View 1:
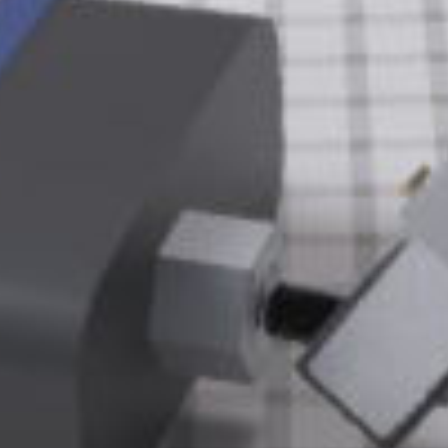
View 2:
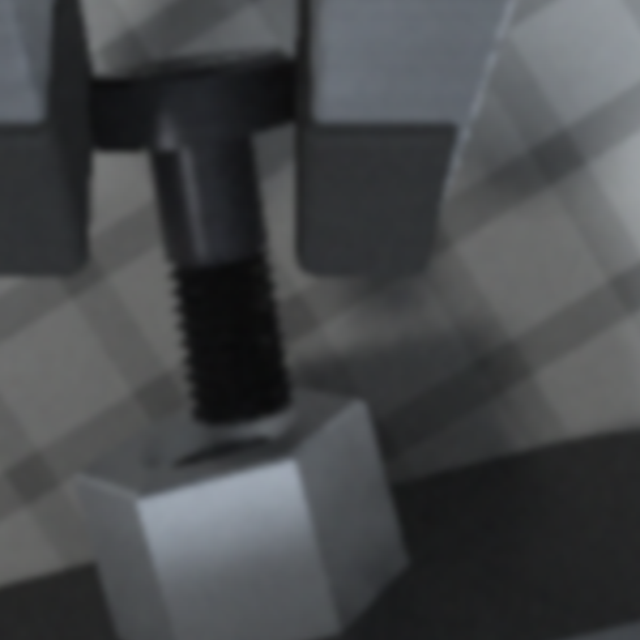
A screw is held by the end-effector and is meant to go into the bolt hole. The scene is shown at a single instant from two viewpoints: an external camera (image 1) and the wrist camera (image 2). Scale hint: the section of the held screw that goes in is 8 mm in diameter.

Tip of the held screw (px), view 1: (274, 309)
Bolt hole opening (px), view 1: (267, 306)
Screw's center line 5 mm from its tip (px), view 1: (309, 317)
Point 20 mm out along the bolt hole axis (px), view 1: (414, 330)
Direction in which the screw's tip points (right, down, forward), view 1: [-0.83, -0.16, 0.53]
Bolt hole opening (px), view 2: (217, 435)
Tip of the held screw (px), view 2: (243, 411)
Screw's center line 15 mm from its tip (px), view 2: (211, 212)
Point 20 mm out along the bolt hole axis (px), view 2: (146, 179)
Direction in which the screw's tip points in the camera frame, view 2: [0.15, 0.98, 0.12]
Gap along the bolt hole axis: 1.7 mm
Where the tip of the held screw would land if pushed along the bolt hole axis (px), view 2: (249, 433)
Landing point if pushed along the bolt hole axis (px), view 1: (262, 307)
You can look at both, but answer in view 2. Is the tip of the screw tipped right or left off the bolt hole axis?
Left
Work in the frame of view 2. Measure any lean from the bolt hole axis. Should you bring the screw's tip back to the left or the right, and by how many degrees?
The right, 6.0°
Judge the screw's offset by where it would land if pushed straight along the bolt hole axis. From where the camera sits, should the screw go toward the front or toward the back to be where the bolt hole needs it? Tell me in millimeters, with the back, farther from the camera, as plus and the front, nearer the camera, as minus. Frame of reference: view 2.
+1.8 mm
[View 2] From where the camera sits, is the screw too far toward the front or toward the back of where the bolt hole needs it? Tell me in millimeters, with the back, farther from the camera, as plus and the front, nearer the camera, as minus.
-1.8 mm
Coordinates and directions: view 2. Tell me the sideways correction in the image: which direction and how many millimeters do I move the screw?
Left, 2.3 mm
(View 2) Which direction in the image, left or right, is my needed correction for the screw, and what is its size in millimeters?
Left, 2.3 mm
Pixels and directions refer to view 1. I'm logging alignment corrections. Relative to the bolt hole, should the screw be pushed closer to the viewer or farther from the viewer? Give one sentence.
It should be pushed farther from the viewer.
